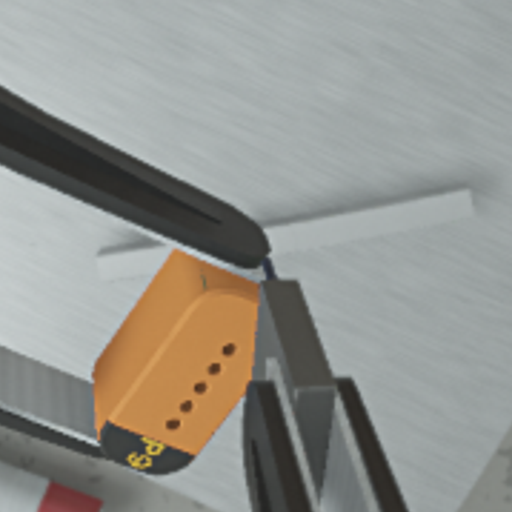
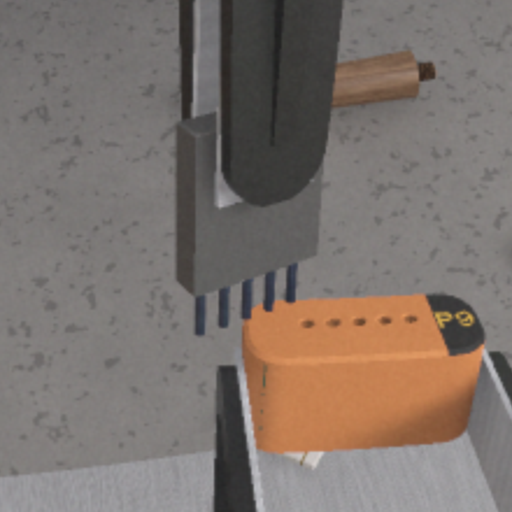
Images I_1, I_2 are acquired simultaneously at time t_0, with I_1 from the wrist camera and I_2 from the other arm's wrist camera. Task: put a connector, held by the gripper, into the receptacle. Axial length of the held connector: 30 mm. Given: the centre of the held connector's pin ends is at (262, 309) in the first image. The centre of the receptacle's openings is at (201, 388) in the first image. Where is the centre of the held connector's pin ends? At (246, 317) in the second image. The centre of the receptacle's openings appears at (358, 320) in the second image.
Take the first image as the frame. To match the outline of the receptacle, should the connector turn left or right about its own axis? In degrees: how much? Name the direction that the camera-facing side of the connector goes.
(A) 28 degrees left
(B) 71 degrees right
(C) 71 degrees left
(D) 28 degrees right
D
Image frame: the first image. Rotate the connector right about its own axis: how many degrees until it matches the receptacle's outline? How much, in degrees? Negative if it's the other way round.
28
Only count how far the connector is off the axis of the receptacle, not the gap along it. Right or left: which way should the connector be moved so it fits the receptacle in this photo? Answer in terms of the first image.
left
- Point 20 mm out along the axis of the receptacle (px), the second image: (373, 190)
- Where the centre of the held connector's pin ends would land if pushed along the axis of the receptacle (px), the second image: (245, 327)
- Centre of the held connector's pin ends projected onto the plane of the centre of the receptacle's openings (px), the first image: (260, 302)
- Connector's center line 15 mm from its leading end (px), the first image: (283, 377)
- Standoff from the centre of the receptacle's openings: 2 mm
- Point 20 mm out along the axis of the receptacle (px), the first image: (221, 486)
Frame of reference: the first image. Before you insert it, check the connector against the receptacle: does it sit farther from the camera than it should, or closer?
Closer
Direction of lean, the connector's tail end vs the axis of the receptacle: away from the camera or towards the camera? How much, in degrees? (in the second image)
1 degree towards
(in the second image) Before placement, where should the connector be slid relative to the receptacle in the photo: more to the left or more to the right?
It should be slid more to the right.
